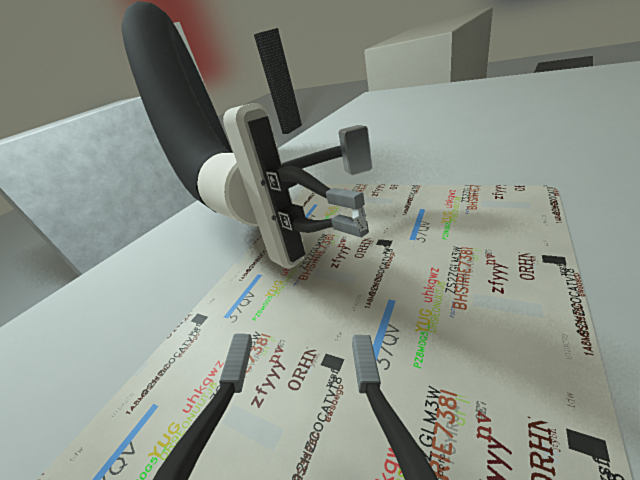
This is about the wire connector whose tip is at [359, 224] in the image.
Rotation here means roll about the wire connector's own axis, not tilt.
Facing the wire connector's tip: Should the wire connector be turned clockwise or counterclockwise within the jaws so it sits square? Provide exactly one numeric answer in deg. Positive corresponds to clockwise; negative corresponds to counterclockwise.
21

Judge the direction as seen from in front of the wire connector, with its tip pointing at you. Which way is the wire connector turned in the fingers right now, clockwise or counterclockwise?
Counterclockwise
